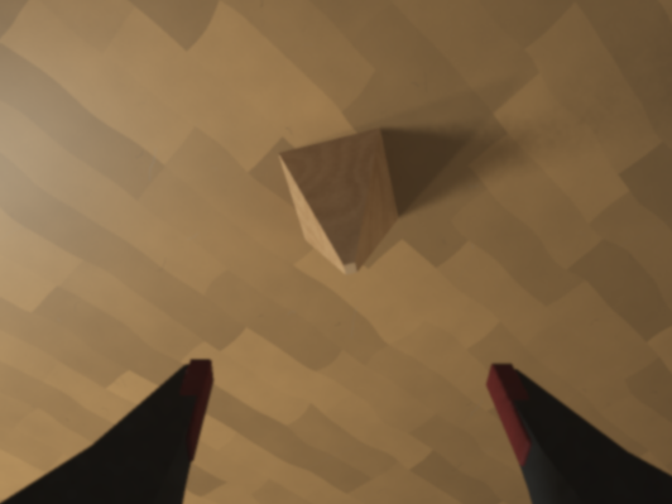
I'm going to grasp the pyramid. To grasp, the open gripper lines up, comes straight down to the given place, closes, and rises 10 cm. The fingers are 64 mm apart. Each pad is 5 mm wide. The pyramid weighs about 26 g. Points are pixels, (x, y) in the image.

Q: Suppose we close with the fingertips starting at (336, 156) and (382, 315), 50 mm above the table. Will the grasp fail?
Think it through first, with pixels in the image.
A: Way in: clear.
The fingers overlap it by 12 mm from their tips.
Width at the pads: 11 mm
Once gripped, the pads press on it about 15° from head-on.
Weight: about 26 g
Center of mass: (342, 204), 4 mm horizontally from the middle of where it's gripped
The pads can hold that.
Answer: No.
